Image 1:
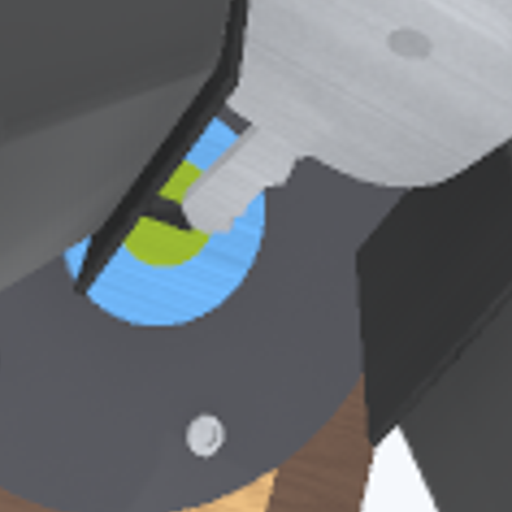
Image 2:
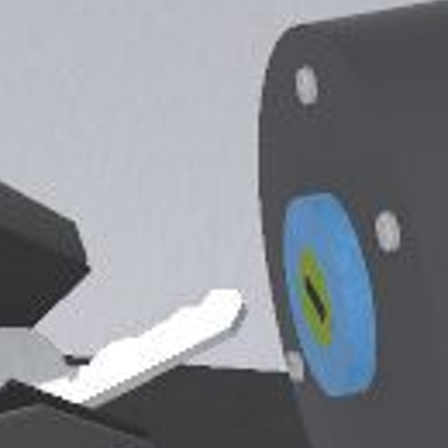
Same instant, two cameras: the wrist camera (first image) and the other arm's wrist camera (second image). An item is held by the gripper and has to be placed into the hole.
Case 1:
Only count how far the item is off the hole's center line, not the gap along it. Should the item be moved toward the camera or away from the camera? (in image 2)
toward the camera
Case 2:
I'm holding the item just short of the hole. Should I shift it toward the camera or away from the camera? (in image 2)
I should shift it toward the camera.
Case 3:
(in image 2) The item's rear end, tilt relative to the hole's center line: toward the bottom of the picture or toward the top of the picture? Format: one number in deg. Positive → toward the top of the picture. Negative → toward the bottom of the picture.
-15
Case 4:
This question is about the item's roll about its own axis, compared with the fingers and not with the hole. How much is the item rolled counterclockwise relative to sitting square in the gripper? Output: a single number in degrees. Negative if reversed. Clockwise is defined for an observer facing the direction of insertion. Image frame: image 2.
0
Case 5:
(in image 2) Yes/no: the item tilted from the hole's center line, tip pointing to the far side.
no
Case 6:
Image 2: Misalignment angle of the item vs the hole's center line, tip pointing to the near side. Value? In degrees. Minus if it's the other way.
+15
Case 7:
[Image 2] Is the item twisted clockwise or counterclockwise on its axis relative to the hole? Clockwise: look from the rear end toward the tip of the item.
clockwise
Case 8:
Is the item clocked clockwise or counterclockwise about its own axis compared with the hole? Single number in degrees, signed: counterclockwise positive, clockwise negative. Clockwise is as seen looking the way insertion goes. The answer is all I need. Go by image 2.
-7
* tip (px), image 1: (201, 219)
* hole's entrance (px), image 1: (167, 211)
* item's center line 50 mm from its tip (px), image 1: (426, 17)
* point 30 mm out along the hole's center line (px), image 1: (241, 211)
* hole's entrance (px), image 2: (315, 298)
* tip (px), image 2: (242, 301)
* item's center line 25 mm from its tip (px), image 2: (78, 384)
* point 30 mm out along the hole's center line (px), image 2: (99, 344)
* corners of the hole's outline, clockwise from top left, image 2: (305, 270), (325, 309), (324, 327), (305, 288)
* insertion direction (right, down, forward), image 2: [0.95, -0.24, 0.21]
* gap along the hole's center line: 10 mm
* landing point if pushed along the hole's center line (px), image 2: (310, 287)
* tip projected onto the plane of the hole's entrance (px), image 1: (180, 219)
